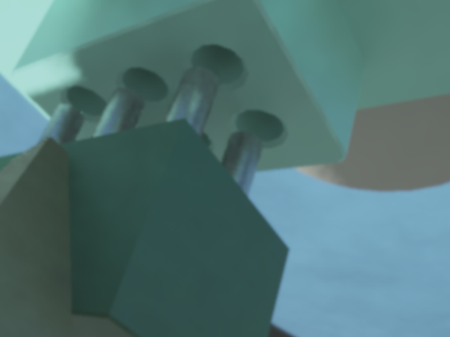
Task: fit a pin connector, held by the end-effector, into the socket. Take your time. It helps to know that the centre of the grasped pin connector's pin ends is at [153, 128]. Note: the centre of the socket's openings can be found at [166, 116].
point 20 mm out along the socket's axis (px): [120, 232]
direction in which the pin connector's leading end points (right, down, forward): [0.34, -0.84, 0.42]
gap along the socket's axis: 3.3 mm
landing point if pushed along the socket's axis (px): [160, 110]
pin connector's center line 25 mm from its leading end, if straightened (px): [89, 283]
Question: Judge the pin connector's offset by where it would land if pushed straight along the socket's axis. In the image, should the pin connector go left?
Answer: No
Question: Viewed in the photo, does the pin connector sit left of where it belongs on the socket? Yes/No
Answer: Yes
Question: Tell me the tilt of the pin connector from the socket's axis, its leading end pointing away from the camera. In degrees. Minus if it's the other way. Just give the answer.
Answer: 0.3
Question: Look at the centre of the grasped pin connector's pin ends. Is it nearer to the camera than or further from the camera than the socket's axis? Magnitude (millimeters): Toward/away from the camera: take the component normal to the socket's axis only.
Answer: nearer, 0.7 mm
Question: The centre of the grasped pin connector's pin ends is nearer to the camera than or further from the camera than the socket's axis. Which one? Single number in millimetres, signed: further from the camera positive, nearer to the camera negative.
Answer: -0.7
